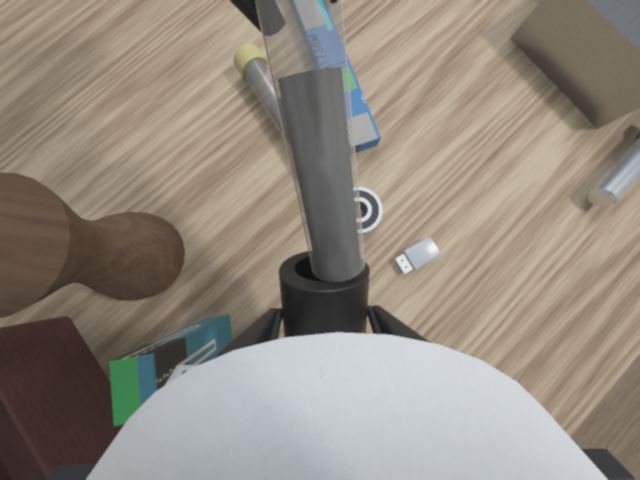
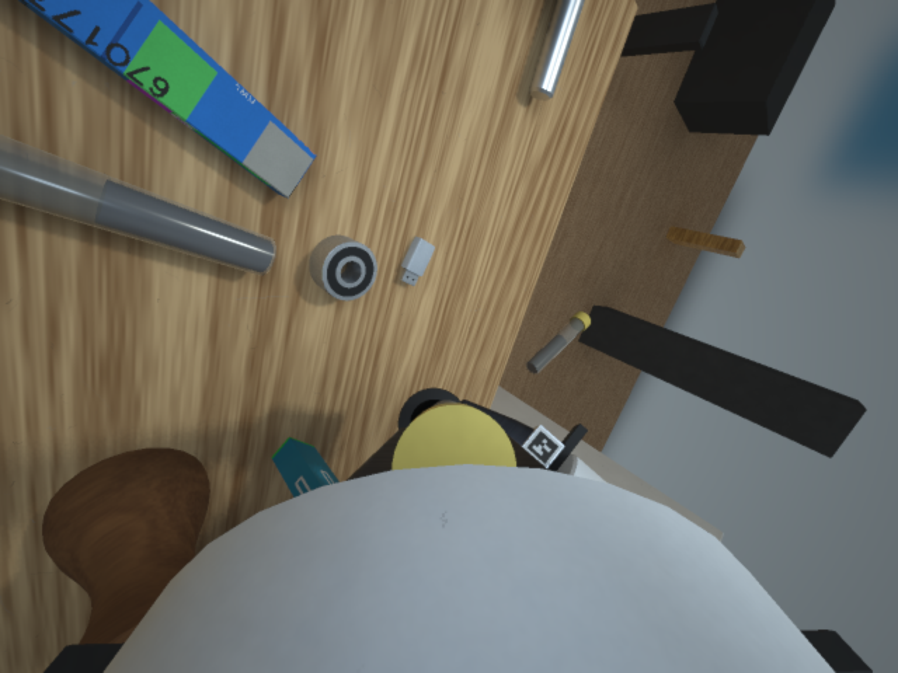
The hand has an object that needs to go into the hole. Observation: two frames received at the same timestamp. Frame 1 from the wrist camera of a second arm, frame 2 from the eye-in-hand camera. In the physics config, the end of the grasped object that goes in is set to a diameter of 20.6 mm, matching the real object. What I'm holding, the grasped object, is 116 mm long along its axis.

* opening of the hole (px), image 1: [324, 266]
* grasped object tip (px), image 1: [338, 266]
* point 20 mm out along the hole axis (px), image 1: [323, 219]
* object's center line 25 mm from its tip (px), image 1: [329, 207]
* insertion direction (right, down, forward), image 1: [0.02, 0.93, 0.35]
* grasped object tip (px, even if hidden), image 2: [446, 420]
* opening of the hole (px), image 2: [433, 422]
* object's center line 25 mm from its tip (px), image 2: [447, 424]
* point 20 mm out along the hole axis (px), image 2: [432, 417]
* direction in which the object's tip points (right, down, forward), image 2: [-0.02, 0.15, 0.99]
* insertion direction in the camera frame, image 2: [-0.02, 0.34, 0.94]
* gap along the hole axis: 2.0 mm
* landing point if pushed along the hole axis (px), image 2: [446, 420]
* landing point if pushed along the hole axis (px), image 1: [338, 271]

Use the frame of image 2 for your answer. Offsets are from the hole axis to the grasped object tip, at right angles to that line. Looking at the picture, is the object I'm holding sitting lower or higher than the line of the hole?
higher

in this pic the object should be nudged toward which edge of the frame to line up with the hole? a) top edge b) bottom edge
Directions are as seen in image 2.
b

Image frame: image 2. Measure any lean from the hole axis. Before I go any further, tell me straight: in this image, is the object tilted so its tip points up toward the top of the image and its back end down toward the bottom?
Yes

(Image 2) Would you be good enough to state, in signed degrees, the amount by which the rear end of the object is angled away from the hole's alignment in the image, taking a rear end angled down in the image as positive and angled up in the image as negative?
+11.4°
